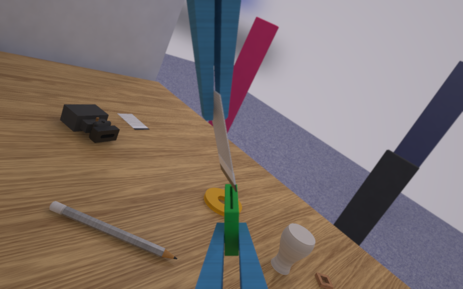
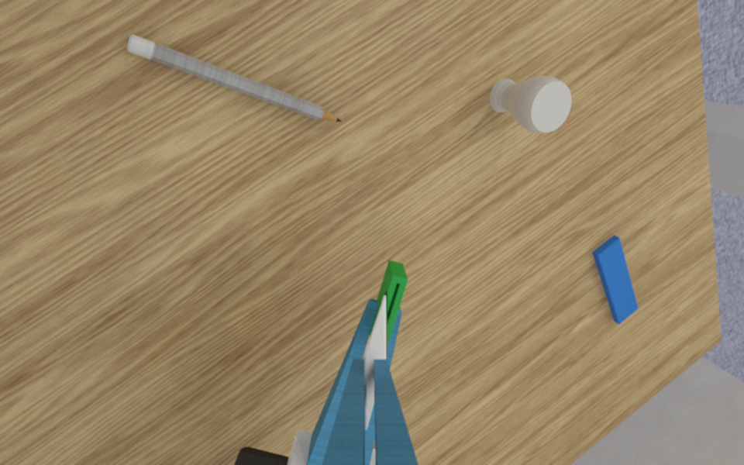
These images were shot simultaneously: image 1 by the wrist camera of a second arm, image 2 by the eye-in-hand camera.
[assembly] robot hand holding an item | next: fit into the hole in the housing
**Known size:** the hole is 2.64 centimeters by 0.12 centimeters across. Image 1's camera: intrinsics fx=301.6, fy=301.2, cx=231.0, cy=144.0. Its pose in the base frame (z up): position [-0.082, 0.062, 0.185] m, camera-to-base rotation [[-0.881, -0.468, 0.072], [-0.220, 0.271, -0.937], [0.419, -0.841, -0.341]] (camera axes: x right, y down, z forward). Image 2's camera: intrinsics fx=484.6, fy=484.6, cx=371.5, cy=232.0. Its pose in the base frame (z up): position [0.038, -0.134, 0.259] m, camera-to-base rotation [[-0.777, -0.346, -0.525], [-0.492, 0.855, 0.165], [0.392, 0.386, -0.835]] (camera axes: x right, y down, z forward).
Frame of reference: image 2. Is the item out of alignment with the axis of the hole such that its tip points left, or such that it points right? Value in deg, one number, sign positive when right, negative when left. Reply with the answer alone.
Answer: 11
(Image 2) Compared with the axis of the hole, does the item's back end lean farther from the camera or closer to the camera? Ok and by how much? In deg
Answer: farther, 3 degrees
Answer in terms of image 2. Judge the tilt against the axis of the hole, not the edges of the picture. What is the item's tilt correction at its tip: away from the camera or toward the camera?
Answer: The tip needs 3° away from the camera.
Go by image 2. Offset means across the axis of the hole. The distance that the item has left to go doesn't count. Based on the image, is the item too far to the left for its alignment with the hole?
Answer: Yes
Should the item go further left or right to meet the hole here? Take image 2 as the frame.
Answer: right
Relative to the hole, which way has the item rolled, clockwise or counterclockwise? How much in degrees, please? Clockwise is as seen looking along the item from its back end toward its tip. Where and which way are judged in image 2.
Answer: counterclockwise, 16 degrees
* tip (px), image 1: (228, 179)
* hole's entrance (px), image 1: (231, 196)
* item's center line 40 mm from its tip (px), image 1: (214, 103)
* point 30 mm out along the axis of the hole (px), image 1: (231, 140)
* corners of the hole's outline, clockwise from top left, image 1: (230, 185), (232, 185), (232, 208), (230, 208)
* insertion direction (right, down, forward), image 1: [0.00, 0.96, 0.28]
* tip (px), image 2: (386, 322)
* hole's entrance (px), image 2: (388, 313)
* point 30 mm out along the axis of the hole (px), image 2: (393, 345)
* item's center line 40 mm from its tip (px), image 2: (369, 380)
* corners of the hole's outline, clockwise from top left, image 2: (396, 283), (399, 284), (381, 343), (378, 342)
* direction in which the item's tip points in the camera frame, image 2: [0.16, -0.28, 0.95]
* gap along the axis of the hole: 9.3 mm
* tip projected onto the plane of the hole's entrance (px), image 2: (385, 313)
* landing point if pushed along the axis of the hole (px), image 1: (228, 196)
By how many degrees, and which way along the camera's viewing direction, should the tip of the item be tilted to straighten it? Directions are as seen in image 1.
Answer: 7° toward the camera
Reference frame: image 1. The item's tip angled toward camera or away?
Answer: away
